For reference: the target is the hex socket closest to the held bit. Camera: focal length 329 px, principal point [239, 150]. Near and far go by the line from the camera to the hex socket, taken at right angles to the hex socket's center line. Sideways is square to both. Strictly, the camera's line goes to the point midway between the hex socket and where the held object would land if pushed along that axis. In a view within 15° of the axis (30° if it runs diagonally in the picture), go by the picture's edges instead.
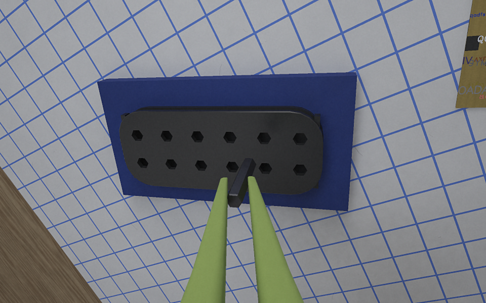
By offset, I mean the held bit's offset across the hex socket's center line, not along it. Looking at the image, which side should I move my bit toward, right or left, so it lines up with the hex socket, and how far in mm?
Right, 1 mm

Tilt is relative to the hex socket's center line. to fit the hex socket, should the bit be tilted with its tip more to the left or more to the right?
right

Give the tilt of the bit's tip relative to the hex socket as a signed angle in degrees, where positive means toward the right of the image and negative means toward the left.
-2.2°

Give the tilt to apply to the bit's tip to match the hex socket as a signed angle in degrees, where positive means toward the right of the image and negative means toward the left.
+2.2°

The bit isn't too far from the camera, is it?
Yes, it is.

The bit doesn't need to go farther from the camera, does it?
No, it doesn't.

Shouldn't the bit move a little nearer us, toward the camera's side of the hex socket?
Yes
